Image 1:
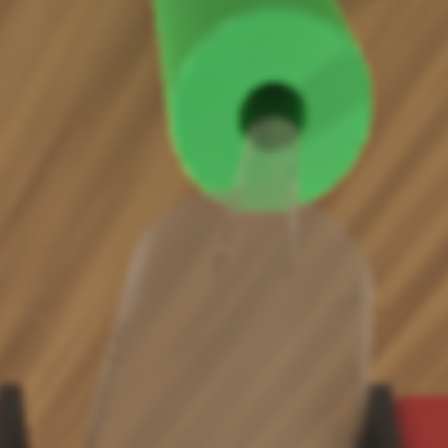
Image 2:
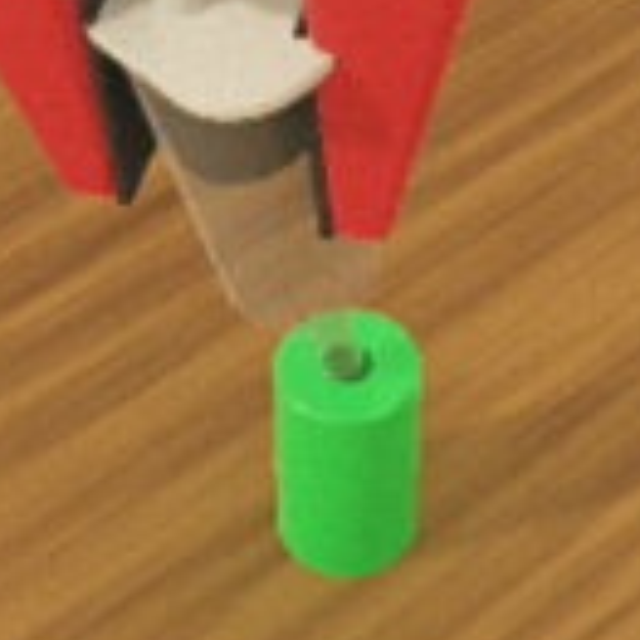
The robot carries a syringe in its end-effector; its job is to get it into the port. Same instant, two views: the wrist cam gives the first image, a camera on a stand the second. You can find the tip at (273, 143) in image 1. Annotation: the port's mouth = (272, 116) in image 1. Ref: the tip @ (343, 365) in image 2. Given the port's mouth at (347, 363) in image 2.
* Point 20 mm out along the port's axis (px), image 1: (306, 235)
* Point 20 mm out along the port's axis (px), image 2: (347, 244)
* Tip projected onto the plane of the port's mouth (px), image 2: (343, 373)
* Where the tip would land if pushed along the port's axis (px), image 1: (271, 135)

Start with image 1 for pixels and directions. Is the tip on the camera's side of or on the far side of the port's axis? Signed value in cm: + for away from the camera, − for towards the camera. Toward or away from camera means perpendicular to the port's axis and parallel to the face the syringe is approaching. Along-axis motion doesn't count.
+0.15

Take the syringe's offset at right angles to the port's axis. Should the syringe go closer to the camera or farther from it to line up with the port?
Closer

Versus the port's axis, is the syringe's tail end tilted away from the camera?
Yes

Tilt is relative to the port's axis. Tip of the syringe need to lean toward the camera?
No

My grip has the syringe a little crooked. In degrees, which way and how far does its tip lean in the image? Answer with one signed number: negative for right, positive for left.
-13°

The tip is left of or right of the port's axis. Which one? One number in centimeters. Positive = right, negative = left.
-0.05

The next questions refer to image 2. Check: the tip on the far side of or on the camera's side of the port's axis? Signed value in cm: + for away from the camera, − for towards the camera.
-0.15

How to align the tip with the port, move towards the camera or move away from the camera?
Away
